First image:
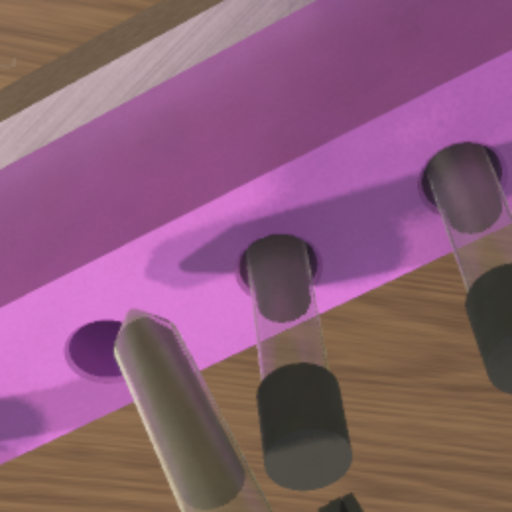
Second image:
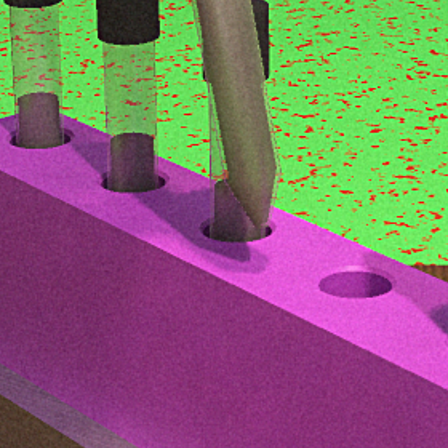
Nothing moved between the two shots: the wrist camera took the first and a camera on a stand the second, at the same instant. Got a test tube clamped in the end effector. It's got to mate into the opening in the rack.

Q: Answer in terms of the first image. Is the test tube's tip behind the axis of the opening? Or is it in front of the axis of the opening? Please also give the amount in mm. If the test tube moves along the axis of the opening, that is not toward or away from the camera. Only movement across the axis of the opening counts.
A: In front, 16.9 mm
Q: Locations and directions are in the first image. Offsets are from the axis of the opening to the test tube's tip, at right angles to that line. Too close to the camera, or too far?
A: Too close.
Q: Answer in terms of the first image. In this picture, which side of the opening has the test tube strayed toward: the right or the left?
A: It has strayed toward the right.
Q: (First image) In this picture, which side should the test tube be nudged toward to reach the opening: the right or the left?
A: It should be nudged toward the left.
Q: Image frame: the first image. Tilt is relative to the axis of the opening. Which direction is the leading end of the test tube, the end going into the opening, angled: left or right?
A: left
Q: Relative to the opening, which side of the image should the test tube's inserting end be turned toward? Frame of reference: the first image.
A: Right
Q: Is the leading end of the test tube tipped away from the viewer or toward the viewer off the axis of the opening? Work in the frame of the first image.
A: Away
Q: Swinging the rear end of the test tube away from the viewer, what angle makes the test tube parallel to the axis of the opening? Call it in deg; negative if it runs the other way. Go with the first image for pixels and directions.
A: 9
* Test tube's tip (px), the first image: x=133, y=315
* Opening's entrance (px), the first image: x=107, y=352
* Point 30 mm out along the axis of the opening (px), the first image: x=104, y=475
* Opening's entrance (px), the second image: x=355, y=281
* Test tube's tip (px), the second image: x=262, y=226
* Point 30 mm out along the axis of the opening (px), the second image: x=357, y=130
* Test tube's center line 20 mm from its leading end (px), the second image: x=243, y=121
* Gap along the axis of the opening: 10.2 mm
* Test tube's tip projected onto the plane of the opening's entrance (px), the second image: x=262, y=276
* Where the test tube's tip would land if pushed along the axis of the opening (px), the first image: x=133, y=277
